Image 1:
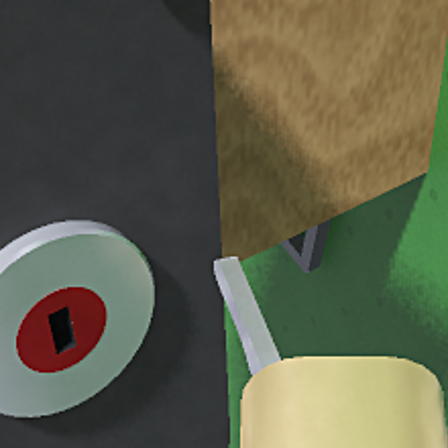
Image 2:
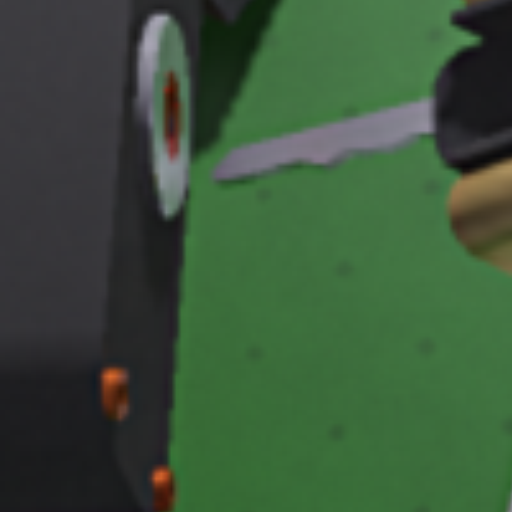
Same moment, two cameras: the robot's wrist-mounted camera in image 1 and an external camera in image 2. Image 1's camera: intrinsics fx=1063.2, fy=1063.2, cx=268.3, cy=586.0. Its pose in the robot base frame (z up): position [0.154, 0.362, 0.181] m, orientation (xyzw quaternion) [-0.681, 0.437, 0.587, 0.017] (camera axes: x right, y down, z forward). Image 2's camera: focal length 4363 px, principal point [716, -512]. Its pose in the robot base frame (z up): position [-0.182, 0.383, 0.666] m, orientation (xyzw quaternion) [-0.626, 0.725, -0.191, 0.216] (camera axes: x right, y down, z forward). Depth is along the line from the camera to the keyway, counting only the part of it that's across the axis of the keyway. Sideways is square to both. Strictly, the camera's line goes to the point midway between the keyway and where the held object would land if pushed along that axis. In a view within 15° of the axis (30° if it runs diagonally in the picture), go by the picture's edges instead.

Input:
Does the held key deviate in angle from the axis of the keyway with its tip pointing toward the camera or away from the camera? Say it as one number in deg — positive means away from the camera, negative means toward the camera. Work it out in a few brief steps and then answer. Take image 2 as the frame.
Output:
If it were straight, the held key would be seen about 80° from end-on
It's seen about 64° from end-on
Its back end leans 80 - 64 = 16° toward the camera, so its tip points away from the camera
Final answer: 16

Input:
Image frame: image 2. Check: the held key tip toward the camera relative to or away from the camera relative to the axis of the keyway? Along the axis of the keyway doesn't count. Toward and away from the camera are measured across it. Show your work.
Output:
Image 2: tip at [217, 178], keyway at [172, 116]
Image 1: tip at [223, 264], keyway at [62, 330]
Let g be the gap along the axis, d the offset away from image 2's camera, and s the offset downward in image 2
s ≈ 8.4 mm
In image 2 it looks 6.0 mm out along the axis: 0.98 g + 0.19 d = 6.0
In image 1 it looks 20.4 mm across the axis (right is positive): 1.0 d + 0.08 s = 20.4
Solving: g = 2.3 mm, d = 19.7 mm
Final answer: Away
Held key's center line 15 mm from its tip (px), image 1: [255, 343]
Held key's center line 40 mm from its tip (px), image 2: [481, 110]
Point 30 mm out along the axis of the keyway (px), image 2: [398, 109]
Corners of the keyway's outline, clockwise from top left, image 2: [172, 89], [175, 98], [172, 143], [168, 134]
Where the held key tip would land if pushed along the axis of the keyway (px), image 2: [200, 178]
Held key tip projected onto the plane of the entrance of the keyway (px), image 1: [212, 254]
